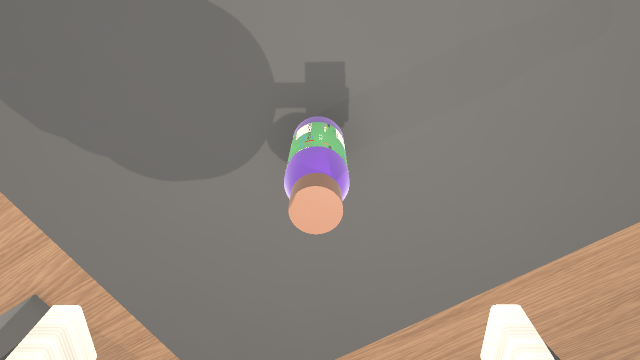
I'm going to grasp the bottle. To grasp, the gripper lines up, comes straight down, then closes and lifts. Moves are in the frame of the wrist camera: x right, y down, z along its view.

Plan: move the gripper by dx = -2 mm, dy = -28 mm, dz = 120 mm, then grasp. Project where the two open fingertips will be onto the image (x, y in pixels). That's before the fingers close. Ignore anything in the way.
(208, 202) and (393, 202)

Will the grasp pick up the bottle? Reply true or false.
true

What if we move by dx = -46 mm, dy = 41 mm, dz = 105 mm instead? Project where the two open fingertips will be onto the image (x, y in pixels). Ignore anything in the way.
(117, 333) and (315, 333)

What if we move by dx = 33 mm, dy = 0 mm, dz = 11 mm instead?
(223, 317) and (581, 317)

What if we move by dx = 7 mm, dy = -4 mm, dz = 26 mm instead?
(158, 289) and (474, 289)
